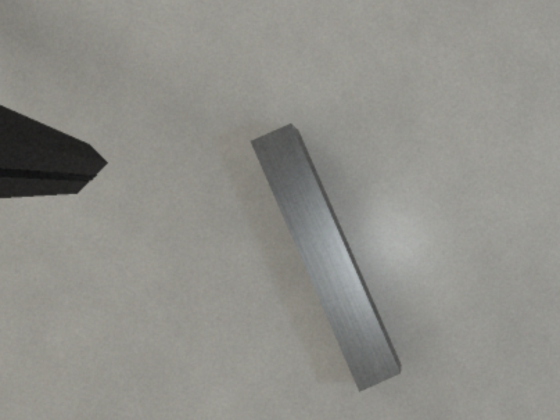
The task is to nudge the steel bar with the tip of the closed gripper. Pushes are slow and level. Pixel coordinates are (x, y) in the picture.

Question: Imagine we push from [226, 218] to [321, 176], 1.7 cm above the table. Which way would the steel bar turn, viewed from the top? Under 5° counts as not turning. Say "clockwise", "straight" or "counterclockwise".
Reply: clockwise

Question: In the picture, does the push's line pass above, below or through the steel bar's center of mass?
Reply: Above it

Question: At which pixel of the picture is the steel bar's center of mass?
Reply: [327, 255]

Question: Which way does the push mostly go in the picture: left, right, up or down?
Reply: right
